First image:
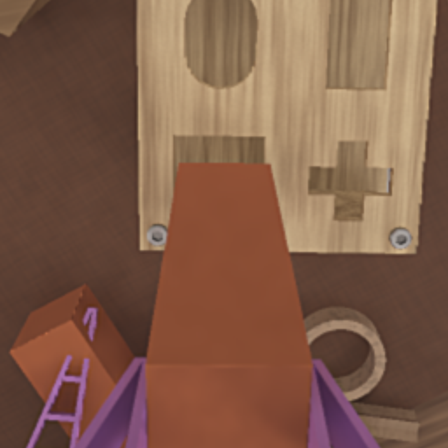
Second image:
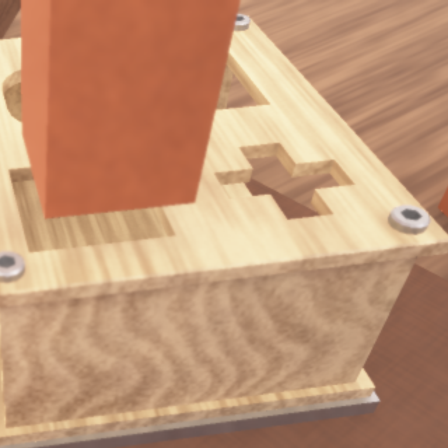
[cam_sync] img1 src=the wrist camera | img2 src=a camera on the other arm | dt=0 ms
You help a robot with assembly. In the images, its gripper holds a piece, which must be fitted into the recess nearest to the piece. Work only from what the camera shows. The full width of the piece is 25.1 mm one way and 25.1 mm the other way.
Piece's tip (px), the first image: [223, 205]
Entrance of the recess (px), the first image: [218, 179]
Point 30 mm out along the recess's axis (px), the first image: [217, 220]
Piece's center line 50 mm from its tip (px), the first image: [225, 305]
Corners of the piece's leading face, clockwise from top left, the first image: [178, 162], [270, 163], [267, 246], [178, 245]
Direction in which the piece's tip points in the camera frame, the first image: [-0.02, -0.25, 0.97]
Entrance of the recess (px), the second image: [86, 200]
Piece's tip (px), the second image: [103, 167]
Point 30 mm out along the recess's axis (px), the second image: [95, 43]
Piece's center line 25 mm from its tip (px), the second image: [116, 26]
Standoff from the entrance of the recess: 9.6 mm
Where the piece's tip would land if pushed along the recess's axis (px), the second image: [99, 212]
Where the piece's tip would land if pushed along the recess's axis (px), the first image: [224, 192]
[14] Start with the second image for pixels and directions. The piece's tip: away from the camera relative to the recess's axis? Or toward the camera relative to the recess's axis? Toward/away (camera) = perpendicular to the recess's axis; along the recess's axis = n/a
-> Toward
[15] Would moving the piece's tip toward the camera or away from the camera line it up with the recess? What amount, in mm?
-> Away, 3.5 mm
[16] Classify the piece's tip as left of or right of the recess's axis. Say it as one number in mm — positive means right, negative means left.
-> 2.5
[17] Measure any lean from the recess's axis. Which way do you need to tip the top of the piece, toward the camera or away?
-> away
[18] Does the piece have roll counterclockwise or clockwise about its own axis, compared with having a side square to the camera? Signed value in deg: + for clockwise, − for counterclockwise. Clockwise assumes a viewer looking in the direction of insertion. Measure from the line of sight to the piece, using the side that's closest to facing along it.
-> -16.2
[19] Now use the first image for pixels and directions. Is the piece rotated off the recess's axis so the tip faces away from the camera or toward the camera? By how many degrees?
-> Toward, 2.3°
